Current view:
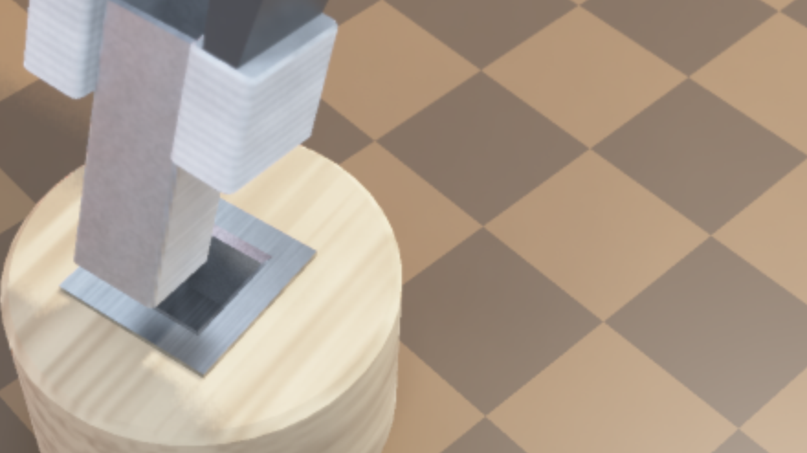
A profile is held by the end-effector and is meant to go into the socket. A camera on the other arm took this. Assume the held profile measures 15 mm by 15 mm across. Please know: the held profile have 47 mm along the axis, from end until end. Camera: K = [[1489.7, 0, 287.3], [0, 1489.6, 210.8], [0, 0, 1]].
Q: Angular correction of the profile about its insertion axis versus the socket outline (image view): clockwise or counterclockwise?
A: clockwise
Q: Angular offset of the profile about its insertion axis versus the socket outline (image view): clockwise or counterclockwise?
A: counterclockwise
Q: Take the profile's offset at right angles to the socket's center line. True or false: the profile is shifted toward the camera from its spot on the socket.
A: True
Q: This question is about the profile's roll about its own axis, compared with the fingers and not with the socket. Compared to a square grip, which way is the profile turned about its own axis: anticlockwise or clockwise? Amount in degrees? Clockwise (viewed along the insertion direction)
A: anticlockwise, 3°
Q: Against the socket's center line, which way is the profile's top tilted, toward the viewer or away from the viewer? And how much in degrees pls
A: away, 6°
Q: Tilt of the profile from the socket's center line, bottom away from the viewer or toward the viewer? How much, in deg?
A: toward, 6°
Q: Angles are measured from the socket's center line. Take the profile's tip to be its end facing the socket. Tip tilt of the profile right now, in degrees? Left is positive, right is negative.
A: +13°
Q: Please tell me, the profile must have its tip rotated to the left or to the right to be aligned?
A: To the right.
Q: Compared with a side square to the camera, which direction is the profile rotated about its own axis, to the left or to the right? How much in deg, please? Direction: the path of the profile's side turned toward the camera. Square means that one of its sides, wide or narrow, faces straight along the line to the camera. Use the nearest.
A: left, 30°
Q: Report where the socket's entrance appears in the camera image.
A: x=188, y=268
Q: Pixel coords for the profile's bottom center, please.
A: x=140, y=259
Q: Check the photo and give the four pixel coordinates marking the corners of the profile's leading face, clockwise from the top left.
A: x=70, y=260, x=130, y=211, x=209, y=257, x=151, y=310
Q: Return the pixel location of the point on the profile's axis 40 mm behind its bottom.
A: x=176, y=43
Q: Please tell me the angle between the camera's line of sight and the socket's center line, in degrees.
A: 39°
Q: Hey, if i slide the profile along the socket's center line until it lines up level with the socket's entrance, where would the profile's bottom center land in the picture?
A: x=149, y=312
